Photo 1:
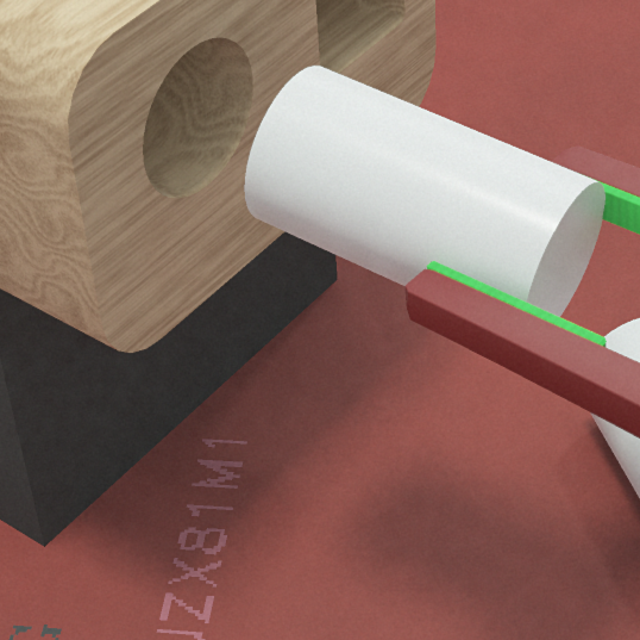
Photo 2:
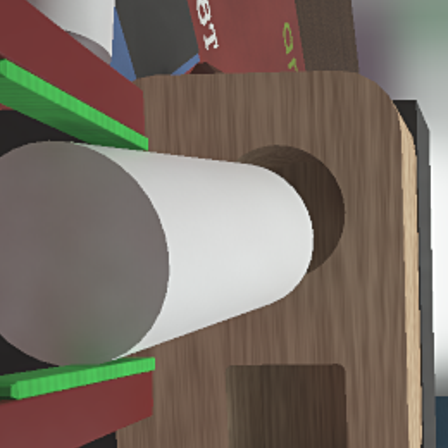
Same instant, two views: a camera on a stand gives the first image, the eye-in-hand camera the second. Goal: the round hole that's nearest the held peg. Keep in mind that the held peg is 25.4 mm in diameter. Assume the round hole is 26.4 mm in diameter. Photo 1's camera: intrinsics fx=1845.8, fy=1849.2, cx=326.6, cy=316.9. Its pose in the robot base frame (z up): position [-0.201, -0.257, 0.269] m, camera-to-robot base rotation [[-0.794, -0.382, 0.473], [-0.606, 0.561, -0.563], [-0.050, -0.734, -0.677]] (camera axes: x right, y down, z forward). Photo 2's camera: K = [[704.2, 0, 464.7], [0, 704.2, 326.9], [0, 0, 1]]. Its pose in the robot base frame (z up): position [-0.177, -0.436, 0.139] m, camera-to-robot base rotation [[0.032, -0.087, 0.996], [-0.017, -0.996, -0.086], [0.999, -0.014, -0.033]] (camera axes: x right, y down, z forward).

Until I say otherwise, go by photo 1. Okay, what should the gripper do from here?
Tilt the held peg's tail end 7.3 degrees to the near side, pivoting on its tip. Move the held peg 2 mm toward the bottom of the picture and 5 mm to the near side. Then slide it straight in.
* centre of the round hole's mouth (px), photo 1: [199, 118]
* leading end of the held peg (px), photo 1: [290, 143]
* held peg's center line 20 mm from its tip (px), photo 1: [401, 192]
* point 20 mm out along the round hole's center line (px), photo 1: [300, 163]
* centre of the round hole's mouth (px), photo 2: [278, 212]
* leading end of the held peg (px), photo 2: [244, 236]
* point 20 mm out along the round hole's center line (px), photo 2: [243, 204]
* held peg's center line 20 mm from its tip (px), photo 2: [187, 243]
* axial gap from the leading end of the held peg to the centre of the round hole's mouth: 14 mm
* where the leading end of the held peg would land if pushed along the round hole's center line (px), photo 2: [268, 239]
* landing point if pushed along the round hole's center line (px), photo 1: [222, 114]
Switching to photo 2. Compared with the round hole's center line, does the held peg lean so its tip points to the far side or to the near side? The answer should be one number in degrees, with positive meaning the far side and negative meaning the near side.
-4.2
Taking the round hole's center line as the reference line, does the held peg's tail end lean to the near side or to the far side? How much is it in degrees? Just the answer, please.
4.2 degrees to the far side
